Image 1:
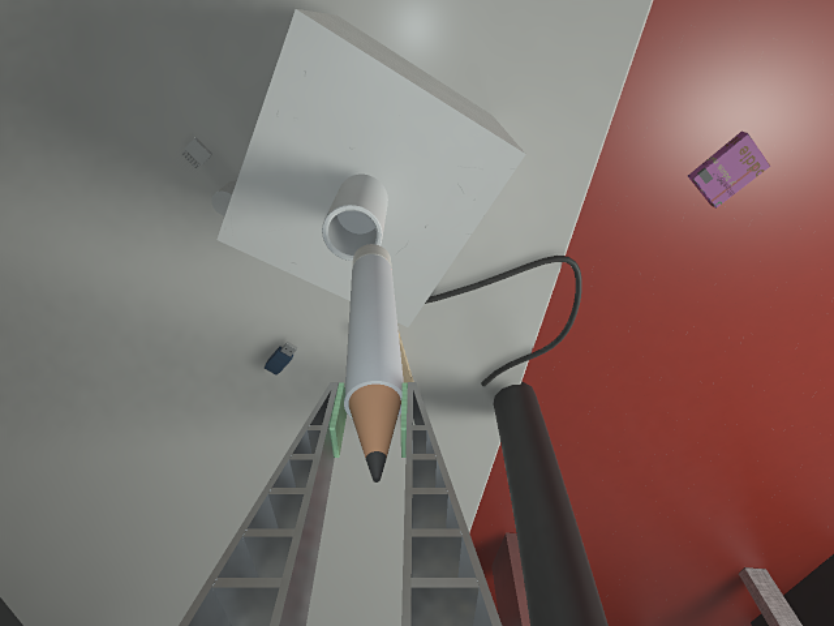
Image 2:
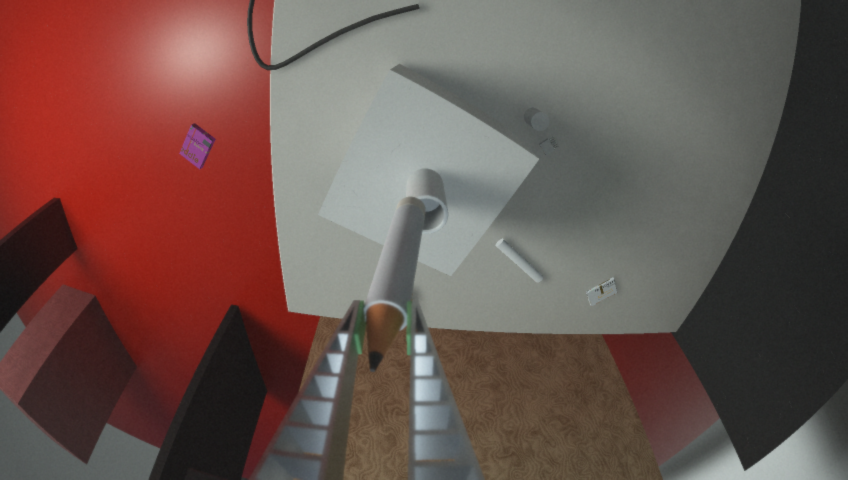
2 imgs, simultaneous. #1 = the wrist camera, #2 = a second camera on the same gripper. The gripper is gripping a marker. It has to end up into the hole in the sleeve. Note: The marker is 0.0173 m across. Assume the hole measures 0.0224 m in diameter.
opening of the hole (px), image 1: (352, 234)
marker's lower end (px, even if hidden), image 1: (371, 260)
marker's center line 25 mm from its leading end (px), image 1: (372, 288)
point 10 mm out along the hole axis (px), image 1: (349, 243)
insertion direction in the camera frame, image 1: [0.00, -0.54, 0.84]
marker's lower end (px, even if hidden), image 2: (411, 209)
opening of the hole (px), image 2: (426, 215)
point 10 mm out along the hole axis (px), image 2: (426, 223)
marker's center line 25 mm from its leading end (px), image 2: (406, 230)
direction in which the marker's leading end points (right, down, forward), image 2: [0.09, -0.54, 0.84]
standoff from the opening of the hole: 9 mm
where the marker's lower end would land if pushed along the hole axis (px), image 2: (411, 202)
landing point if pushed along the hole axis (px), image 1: (373, 252)

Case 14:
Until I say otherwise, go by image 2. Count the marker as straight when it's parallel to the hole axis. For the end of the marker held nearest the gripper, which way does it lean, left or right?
left

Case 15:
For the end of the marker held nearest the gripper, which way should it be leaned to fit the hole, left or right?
right

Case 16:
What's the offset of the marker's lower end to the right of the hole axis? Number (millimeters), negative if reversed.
-9

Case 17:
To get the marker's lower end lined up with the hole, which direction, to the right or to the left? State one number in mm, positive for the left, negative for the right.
-9

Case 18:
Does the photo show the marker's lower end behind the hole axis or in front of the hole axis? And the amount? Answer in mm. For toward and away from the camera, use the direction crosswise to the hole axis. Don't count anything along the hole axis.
in front, 9 mm

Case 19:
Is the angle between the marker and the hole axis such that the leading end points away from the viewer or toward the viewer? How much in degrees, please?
0°
